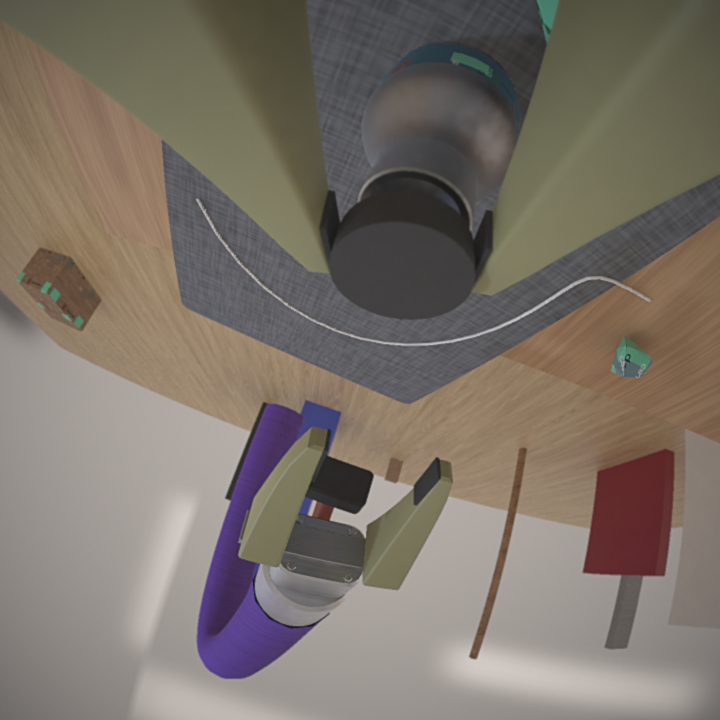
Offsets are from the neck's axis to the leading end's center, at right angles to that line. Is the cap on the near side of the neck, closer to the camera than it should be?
No
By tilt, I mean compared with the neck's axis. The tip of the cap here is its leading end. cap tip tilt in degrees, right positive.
-7.7
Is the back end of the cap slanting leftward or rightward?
It slants rightward.
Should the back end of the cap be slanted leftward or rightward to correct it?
It should be slanted leftward.
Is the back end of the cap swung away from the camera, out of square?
No
